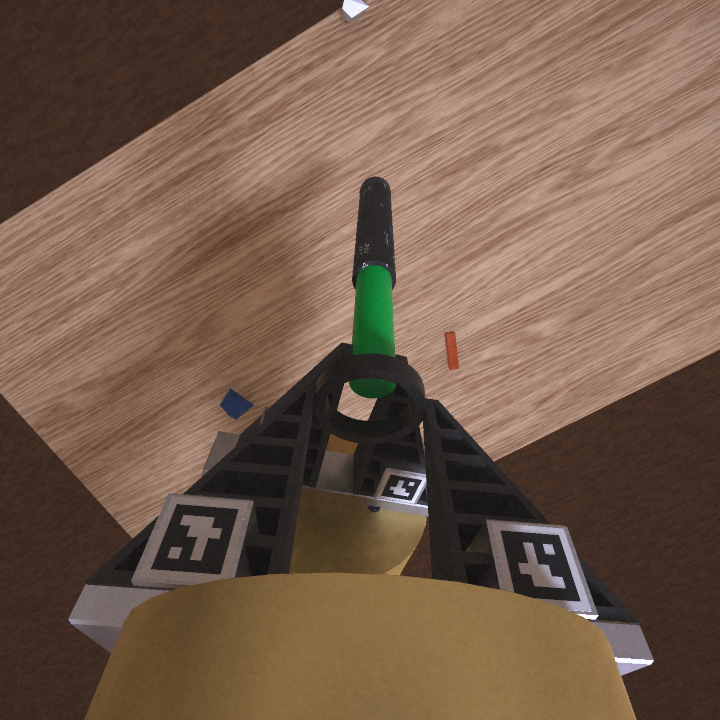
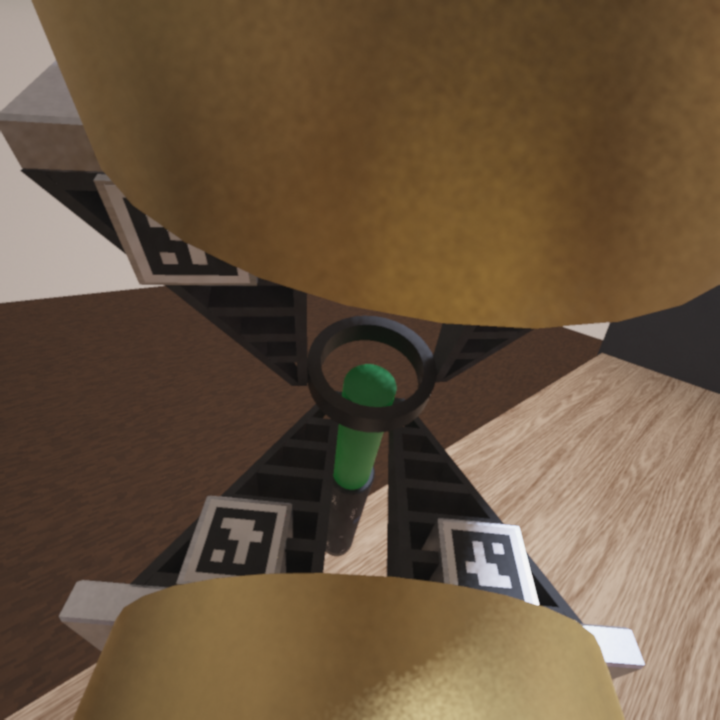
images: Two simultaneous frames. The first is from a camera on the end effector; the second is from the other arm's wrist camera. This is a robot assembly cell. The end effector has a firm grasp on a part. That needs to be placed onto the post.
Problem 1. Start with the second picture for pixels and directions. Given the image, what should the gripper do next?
It's lined up and straight, so guide it straight on.
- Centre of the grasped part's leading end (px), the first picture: (369, 393)
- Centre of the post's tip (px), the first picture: (372, 382)
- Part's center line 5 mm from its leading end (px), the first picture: (369, 406)
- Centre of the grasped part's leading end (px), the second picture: (369, 377)
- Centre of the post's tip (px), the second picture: (370, 385)
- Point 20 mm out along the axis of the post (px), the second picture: (380, 336)
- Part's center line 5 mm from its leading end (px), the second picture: (371, 366)
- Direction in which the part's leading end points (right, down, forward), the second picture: [-0.11, 0.61, 0.78]
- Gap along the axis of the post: 4 mm
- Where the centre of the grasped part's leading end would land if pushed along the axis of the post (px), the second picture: (367, 386)
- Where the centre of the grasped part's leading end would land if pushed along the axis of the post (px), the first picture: (370, 383)
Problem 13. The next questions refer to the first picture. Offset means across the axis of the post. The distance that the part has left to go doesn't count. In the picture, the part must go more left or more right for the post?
More right
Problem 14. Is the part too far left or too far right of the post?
left
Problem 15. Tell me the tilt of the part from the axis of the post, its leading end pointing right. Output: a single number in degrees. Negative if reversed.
0
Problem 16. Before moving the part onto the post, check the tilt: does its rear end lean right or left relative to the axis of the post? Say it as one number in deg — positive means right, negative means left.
0
